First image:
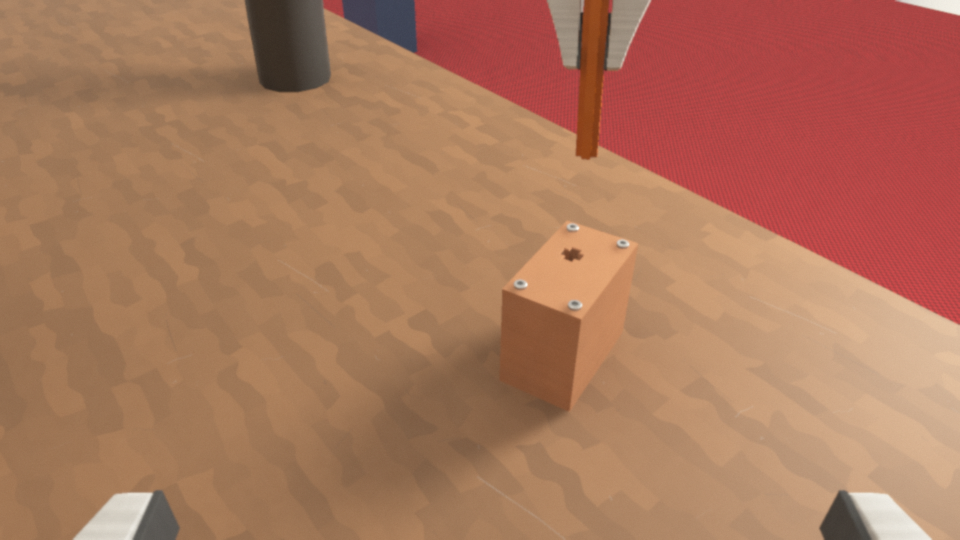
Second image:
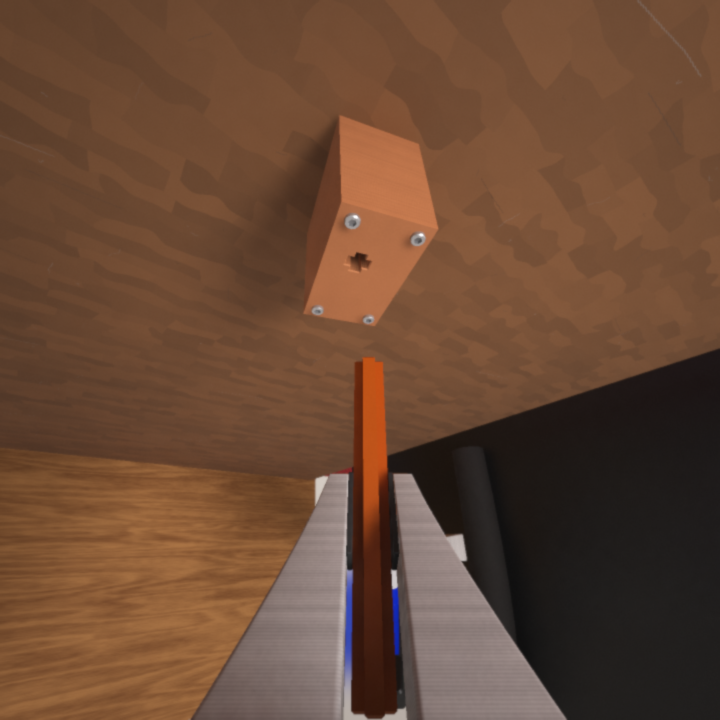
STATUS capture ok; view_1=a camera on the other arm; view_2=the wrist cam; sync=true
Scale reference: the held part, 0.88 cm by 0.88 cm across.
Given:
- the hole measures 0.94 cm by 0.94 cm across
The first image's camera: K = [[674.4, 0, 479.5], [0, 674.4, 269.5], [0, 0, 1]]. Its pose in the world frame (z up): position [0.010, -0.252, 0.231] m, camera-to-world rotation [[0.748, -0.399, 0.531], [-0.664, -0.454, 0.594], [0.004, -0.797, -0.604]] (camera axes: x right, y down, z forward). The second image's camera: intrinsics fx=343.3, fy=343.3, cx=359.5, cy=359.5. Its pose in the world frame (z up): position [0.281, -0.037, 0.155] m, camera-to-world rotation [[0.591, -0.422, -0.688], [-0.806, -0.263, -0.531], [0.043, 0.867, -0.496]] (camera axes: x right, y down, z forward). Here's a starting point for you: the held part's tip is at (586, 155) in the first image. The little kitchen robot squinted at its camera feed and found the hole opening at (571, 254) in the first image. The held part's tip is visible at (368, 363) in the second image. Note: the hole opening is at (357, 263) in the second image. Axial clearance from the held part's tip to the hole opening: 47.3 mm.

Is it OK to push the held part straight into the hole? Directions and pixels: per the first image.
Not yet. Tilt the held part's back end 2° right and 3° to the near side, pivoting on its tip. Turn it 20° clockwise, as seen from its back end. Shift the held part 1.6 mm left and 3.4 mm to the near side. Then slide it straight in.
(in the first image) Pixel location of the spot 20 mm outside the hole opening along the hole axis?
(575, 216)
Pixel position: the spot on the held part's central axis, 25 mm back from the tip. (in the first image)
(590, 96)
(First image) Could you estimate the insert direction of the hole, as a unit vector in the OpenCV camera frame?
[0.00, 0.80, 0.60]
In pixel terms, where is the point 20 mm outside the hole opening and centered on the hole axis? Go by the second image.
(360, 303)
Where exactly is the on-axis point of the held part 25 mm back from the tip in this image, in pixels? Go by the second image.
(369, 440)
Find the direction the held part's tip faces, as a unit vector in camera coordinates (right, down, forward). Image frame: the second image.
[0.00, -0.84, 0.54]
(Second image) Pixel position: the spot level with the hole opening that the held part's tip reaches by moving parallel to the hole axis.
(361, 256)
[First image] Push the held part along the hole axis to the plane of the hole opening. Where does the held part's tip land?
(575, 250)
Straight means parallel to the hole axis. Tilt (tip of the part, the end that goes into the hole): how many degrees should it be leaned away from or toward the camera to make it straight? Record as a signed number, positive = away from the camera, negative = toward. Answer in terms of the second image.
-3°
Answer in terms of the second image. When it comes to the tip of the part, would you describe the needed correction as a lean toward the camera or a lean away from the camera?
Toward
